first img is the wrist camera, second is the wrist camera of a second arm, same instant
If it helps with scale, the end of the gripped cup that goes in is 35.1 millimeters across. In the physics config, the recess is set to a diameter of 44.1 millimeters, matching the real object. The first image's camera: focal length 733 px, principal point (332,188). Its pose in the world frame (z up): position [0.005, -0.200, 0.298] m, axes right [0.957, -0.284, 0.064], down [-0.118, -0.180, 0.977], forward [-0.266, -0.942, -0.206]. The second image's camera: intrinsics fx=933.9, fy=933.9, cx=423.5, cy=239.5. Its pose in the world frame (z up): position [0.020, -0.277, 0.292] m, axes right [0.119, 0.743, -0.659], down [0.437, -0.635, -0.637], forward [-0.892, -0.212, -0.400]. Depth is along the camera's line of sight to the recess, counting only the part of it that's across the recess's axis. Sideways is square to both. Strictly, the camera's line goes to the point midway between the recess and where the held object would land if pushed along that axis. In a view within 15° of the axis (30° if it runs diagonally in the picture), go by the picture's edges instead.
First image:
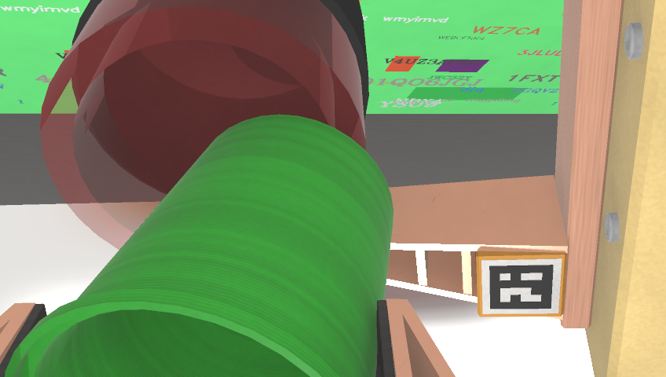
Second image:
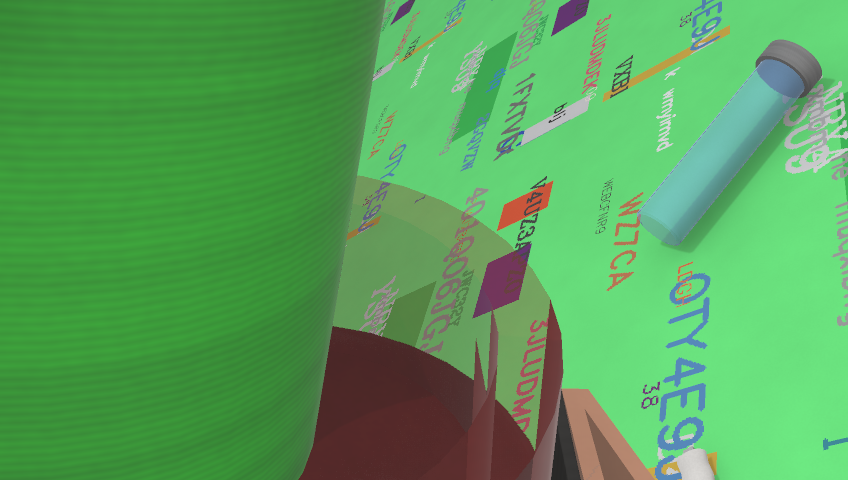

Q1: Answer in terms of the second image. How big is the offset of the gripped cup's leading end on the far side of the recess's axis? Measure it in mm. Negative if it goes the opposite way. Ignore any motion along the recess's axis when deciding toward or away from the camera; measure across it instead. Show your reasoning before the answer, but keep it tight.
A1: The second image: leading end at (62,414), recess at (235,332)
The first image: leading end at (291,207), recess at (205,159)
Let g be the gap along the axis, d the offset away from the second image's camera, and s the offset to the right in the second image
s ≈ -13.6 mm
In the second image it looks -3.7 mm out along the axis: 0.77 g + 0.63 d + 0.07 s = -3.7
In the first image it looks 16.0 mm across the axis (right is positive): -0.7 d - 0.71 s = 16.0
Solving: g = 3.8 mm, d = -9.1 mm
Answer: -9.1
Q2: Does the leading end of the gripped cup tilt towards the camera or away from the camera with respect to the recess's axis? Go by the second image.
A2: towards
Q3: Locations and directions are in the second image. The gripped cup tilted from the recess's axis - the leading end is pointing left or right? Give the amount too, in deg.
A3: left, 10°
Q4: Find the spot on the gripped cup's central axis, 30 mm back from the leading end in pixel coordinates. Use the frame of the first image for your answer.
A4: (241,322)
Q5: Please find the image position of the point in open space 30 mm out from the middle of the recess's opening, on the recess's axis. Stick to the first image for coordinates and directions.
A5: (176,283)
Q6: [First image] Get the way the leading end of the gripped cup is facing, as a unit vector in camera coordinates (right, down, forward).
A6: [0.18, -0.50, 0.85]
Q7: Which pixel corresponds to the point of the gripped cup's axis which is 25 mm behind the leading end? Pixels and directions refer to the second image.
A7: (50,63)
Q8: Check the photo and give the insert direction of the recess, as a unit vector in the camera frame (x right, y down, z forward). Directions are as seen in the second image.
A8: [0.00, 0.82, 0.57]
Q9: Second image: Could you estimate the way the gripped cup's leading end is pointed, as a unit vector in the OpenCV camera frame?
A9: [-0.13, 0.90, 0.41]
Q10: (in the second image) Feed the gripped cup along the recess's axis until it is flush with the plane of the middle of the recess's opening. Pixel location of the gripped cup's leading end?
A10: (74,453)
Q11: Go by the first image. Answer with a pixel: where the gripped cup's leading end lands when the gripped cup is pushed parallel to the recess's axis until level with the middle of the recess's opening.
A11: (292,194)
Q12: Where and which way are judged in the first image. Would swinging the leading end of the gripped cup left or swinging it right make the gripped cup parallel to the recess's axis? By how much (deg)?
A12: left, 12°
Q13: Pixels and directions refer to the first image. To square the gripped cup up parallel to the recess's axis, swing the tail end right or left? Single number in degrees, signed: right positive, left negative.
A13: 12
